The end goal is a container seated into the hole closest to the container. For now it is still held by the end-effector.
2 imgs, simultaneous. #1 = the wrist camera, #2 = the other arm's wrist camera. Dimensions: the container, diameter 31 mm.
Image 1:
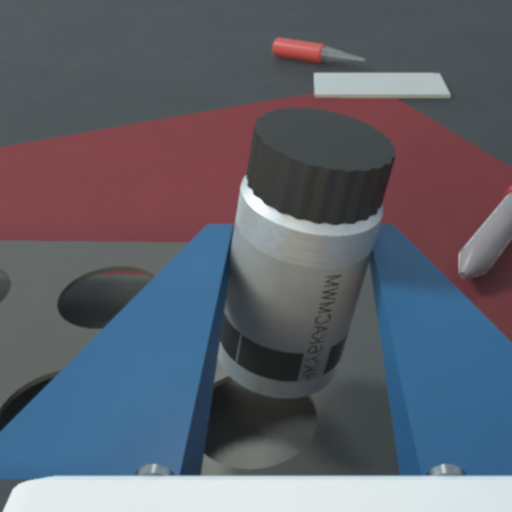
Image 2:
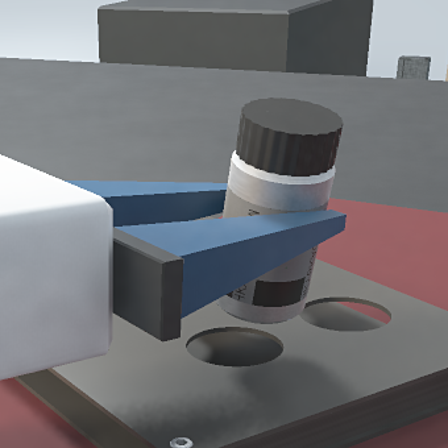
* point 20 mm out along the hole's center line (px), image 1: [250, 359]
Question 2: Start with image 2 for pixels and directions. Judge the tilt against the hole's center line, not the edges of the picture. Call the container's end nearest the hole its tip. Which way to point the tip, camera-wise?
Toward the camera.
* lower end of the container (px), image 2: [257, 302]
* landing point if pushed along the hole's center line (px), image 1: [277, 405]
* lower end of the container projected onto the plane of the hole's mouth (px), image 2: [254, 349]
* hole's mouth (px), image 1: [253, 416]
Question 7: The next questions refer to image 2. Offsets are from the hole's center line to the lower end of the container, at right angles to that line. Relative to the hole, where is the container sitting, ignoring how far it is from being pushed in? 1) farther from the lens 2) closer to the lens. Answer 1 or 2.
2
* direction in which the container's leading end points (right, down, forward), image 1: [-0.18, 0.83, 0.53]
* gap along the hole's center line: 17 mm
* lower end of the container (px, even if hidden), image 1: [276, 358]
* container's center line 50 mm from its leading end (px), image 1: [315, 185]
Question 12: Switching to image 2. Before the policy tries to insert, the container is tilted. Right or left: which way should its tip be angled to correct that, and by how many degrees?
Right, 7 degrees
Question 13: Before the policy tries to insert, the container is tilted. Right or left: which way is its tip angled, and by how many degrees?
Left, 7 degrees
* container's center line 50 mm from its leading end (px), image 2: [285, 154]
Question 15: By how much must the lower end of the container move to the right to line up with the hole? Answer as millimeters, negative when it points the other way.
-7
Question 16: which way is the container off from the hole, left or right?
right
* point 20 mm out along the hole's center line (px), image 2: [236, 290]
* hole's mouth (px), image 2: [234, 345]
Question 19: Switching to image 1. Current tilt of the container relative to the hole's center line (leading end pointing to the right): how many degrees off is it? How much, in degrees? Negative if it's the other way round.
-10
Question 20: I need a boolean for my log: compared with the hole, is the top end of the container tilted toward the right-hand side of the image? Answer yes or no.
yes
